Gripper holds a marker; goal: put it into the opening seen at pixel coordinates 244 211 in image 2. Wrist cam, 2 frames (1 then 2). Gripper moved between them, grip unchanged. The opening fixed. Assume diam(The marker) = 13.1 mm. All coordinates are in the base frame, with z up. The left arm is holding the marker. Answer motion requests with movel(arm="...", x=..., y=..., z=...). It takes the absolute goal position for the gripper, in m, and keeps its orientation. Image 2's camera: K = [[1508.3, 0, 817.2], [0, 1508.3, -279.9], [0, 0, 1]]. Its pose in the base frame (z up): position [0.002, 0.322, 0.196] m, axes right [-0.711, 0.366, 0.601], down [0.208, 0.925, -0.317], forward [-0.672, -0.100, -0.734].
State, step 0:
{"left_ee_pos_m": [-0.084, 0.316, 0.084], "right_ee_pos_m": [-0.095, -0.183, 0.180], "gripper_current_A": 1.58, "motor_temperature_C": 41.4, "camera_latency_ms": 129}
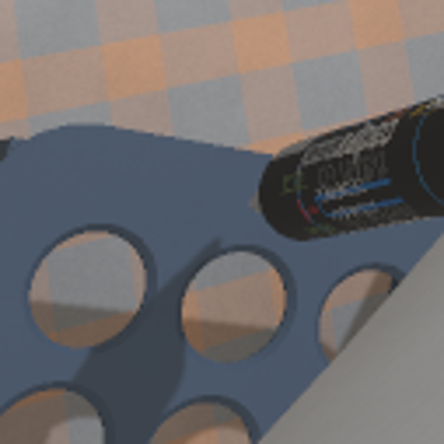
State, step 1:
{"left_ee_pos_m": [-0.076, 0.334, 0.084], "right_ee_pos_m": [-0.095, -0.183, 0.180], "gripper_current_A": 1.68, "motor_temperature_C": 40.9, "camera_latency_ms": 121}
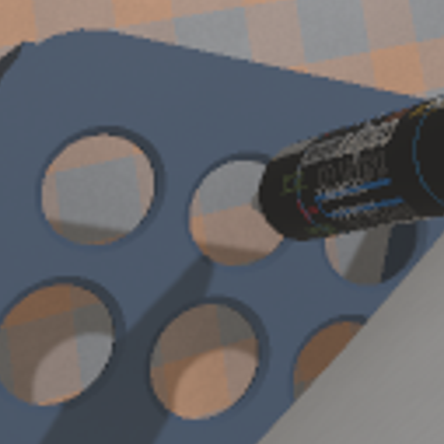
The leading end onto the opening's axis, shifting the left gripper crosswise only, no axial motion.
movel(arm="left", x=-0.076, y=0.335, z=0.084)
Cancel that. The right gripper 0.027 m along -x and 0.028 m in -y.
movel(arm="right", x=-0.122, y=-0.211, z=0.180)
